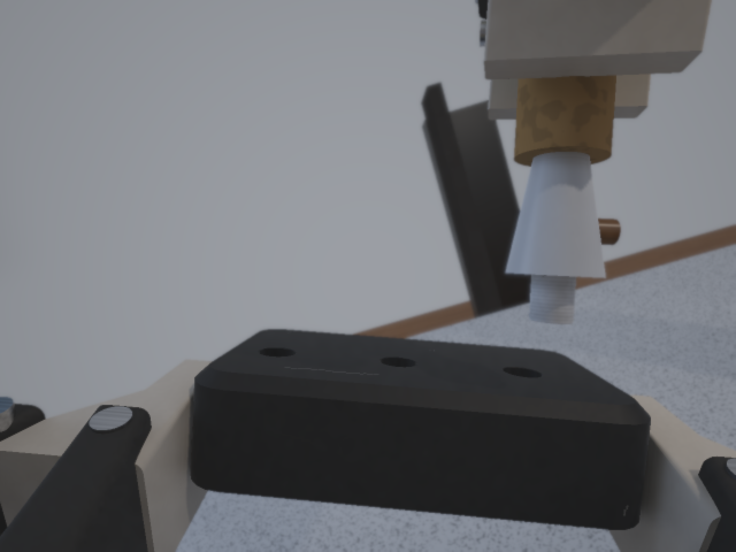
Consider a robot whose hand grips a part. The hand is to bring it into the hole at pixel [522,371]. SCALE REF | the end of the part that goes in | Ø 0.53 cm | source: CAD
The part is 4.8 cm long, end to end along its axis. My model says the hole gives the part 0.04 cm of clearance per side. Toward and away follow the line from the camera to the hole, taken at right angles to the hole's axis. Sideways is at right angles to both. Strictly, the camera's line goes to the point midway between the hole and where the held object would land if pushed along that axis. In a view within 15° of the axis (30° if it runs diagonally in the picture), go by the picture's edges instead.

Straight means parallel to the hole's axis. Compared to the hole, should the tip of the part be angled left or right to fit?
Left.

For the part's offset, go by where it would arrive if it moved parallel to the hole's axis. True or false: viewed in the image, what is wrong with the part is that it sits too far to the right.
True

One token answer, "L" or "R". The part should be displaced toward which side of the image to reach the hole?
L

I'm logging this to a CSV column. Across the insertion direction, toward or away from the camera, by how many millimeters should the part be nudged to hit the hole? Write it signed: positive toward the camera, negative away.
-15

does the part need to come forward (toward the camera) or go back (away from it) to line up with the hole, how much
back, 15 mm

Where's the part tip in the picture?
(550, 321)

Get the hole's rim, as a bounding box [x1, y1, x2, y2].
[502, 366, 541, 377]

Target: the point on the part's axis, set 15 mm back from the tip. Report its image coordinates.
(557, 203)

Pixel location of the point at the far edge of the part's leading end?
(550, 319)

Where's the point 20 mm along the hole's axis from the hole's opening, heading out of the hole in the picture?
(533, 248)

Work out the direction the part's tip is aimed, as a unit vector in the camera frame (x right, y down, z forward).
[-0.05, 1.00, 0.02]

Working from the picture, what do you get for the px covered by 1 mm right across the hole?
6.6

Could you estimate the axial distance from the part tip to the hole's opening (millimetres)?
11

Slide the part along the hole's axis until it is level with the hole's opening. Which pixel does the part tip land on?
(542, 402)

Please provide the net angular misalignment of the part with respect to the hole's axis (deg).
3
